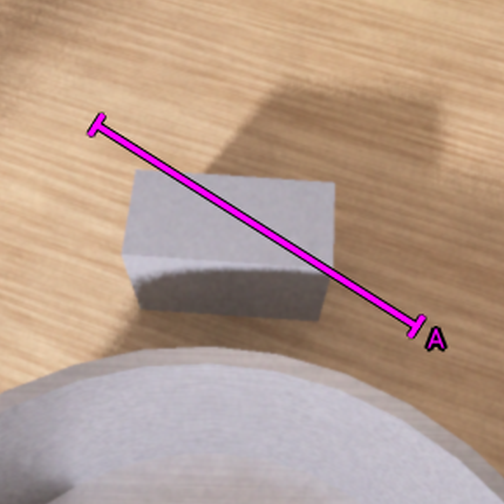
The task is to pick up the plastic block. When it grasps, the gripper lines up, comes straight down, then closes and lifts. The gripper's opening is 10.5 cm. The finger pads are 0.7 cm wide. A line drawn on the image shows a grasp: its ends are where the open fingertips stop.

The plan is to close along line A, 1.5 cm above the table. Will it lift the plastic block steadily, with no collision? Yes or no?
No
